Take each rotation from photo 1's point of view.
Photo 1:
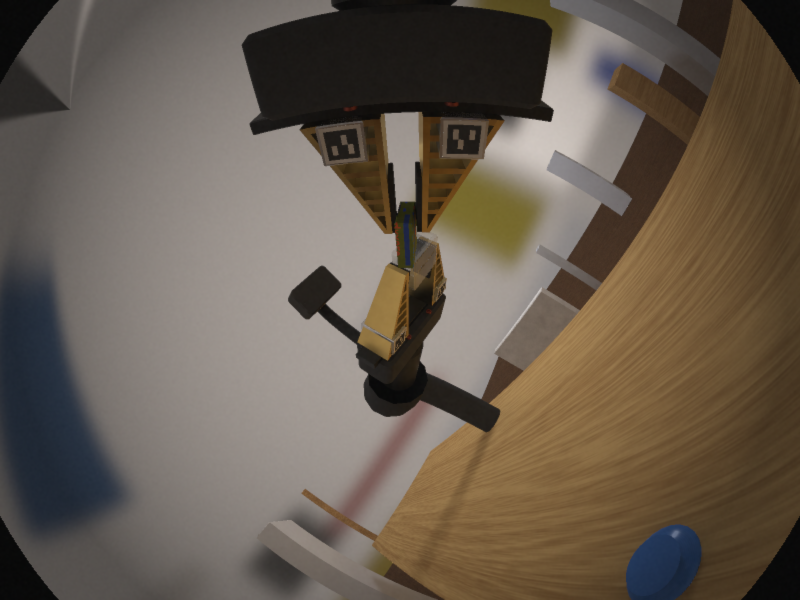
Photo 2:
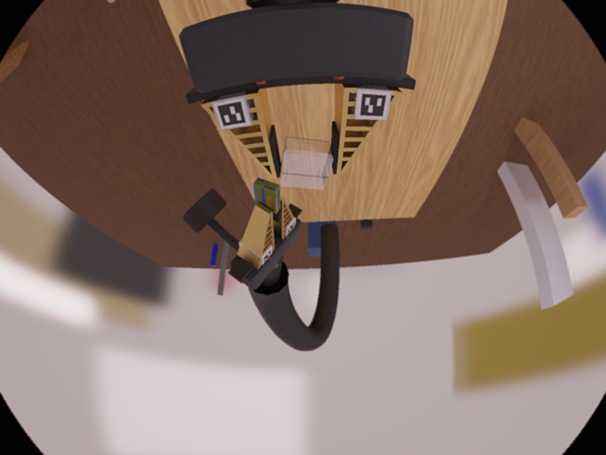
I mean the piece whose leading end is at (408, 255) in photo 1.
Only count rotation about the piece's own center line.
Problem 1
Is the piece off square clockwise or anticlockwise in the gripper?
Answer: clockwise
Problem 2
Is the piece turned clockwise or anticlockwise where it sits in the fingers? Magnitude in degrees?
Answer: clockwise, 7°
